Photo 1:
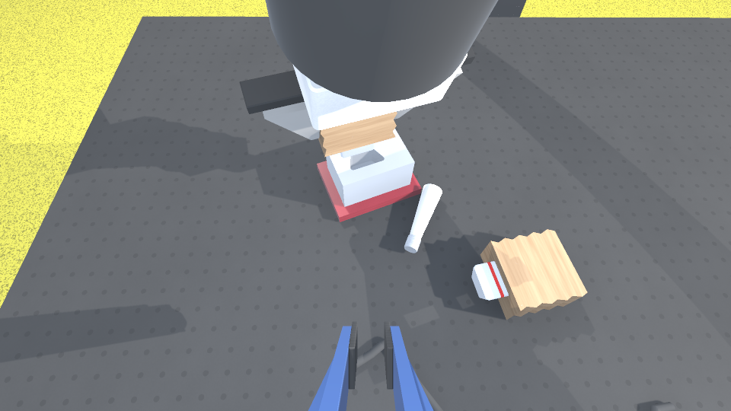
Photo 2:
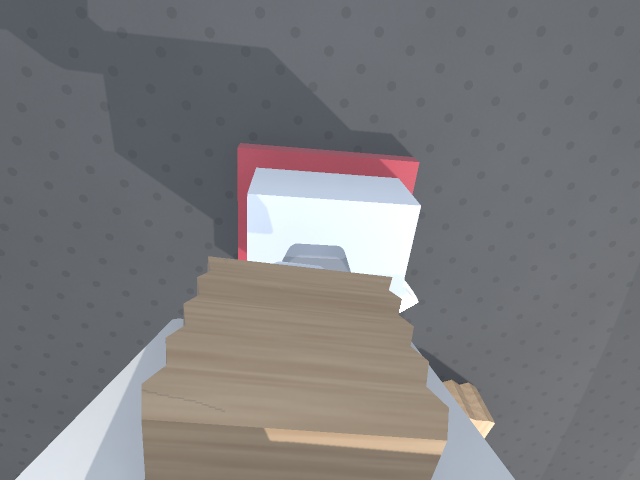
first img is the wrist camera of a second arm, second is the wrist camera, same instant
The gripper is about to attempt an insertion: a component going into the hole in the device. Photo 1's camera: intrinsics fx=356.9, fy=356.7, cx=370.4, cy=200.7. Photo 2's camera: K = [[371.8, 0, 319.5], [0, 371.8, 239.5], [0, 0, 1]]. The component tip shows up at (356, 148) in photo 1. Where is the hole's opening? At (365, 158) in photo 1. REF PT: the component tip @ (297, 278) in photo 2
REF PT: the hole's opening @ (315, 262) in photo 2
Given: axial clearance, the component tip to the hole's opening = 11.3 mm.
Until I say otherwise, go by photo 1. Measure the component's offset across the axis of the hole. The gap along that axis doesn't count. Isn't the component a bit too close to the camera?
Yes
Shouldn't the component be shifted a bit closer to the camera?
No
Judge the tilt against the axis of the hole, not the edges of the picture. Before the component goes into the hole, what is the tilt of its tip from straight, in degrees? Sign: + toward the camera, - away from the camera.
+2°
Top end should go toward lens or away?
toward
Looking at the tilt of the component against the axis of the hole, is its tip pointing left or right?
right
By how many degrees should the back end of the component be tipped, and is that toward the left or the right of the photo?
2°, toward the right.
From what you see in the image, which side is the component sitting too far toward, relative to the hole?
The left
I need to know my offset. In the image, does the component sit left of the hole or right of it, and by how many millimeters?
Left of it, 6 mm
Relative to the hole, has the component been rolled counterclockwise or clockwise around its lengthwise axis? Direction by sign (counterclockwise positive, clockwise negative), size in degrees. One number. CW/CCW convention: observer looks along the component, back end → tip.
-3
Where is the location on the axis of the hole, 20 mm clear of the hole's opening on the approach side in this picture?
(365, 137)
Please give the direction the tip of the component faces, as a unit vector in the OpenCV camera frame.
[0.01, 0.53, 0.85]
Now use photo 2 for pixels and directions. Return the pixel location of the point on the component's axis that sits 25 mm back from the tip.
(295, 338)
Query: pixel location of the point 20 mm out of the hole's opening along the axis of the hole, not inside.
(319, 301)
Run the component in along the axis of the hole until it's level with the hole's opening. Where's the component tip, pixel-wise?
(297, 258)
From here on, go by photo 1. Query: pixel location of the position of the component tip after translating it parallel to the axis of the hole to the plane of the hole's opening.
(356, 159)
